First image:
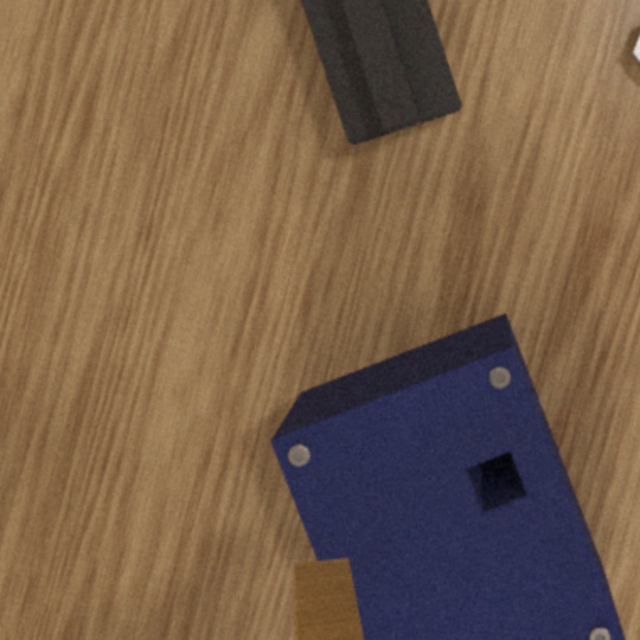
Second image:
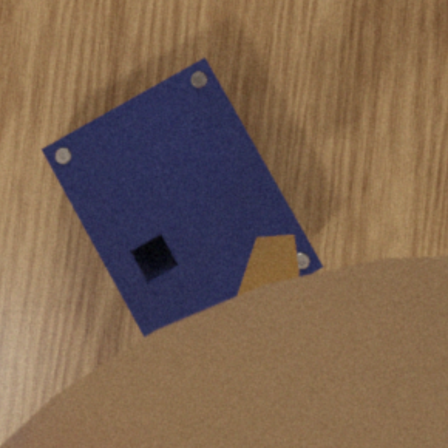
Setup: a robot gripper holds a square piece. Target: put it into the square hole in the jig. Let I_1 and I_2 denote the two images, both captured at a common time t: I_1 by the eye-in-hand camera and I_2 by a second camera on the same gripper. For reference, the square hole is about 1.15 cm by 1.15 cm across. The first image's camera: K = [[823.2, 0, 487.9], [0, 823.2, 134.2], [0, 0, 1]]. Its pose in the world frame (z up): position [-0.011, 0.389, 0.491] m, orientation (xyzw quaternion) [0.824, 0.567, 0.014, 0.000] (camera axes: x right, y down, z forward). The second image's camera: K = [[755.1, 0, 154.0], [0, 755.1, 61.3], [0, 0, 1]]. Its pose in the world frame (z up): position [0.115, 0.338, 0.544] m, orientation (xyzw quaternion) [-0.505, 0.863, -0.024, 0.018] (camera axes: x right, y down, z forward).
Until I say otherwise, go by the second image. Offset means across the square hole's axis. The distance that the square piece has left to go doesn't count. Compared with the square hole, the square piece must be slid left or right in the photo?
Left
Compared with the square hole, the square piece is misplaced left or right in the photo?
Right
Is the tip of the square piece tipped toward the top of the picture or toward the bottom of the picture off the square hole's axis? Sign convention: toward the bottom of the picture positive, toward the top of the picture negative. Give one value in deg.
-6
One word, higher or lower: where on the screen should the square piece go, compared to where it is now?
lower
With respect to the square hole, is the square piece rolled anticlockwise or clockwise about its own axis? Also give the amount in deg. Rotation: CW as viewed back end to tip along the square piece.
Clockwise, 22 deg
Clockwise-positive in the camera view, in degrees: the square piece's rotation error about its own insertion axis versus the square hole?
22°
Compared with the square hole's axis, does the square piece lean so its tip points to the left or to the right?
Right
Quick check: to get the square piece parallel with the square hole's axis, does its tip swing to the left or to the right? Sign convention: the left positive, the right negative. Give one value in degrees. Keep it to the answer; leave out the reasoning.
12
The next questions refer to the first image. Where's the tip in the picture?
(321, 588)
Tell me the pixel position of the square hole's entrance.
(496, 482)
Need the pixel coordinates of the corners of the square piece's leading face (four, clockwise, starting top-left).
(294, 563), (348, 557), (347, 612), (293, 618)
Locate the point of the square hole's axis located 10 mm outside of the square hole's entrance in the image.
(497, 502)
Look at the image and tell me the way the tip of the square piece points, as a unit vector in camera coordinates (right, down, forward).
[-0.25, 0.05, 0.97]
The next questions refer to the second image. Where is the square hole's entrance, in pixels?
(154, 258)
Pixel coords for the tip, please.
(277, 254)
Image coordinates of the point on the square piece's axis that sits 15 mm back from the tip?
(274, 271)
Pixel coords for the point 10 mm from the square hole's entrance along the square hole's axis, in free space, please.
(154, 264)
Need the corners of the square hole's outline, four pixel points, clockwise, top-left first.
(130, 251), (161, 234), (178, 265), (147, 282)
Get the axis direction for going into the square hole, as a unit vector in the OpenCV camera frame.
[0.01, 0.06, 1.00]
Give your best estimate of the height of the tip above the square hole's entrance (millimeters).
37.8 mm
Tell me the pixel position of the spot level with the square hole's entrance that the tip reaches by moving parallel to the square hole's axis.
(259, 231)
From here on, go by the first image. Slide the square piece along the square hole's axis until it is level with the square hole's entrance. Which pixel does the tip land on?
(349, 498)
